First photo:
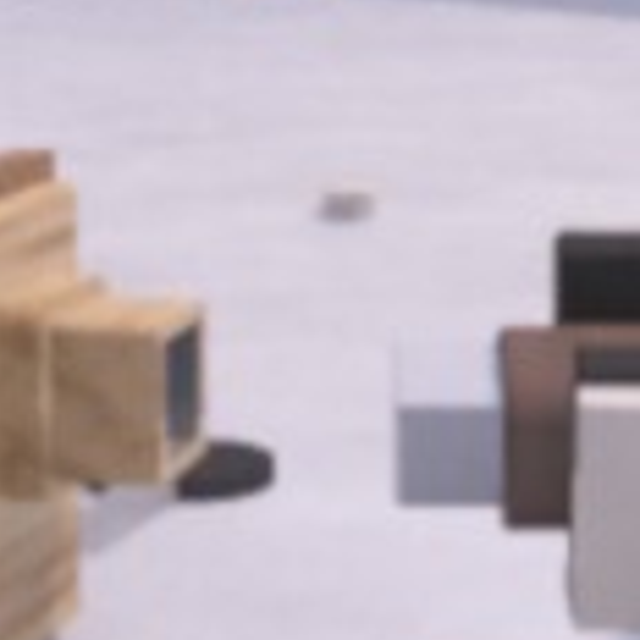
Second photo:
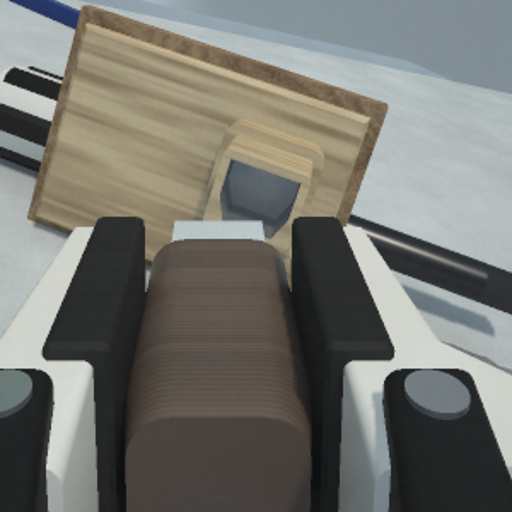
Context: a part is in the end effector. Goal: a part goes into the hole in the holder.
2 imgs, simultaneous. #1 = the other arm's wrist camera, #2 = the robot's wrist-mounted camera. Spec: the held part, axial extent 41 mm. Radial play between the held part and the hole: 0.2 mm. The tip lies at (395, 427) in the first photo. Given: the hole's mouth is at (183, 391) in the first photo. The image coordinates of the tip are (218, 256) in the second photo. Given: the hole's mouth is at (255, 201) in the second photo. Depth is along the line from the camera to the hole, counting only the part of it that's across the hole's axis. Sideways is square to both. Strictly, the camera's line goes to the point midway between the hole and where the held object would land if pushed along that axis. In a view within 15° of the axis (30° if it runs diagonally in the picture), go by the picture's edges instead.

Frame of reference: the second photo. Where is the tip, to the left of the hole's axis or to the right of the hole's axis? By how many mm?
2.3 mm left
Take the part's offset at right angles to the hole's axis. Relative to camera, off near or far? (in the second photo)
Far
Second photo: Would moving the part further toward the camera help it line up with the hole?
Yes
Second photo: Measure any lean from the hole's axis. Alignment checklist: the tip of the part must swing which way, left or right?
right
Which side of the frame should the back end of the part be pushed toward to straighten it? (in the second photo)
Left
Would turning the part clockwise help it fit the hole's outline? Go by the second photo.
Yes.
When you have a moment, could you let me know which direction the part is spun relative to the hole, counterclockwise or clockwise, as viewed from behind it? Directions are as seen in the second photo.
Counterclockwise
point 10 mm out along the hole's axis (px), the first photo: (285, 396)
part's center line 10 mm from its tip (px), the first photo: (503, 427)
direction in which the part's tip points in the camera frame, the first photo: [-1.00, 0.00, 0.02]
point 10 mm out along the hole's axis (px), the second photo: (247, 222)
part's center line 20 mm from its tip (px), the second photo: (218, 337)
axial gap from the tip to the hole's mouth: 21.1 mm
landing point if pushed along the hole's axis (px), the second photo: (240, 206)
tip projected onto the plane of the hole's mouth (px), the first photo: (176, 416)
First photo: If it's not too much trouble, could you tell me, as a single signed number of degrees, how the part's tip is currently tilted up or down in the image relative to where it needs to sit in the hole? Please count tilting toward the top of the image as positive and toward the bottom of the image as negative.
-3°
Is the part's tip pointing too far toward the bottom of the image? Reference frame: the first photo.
Yes
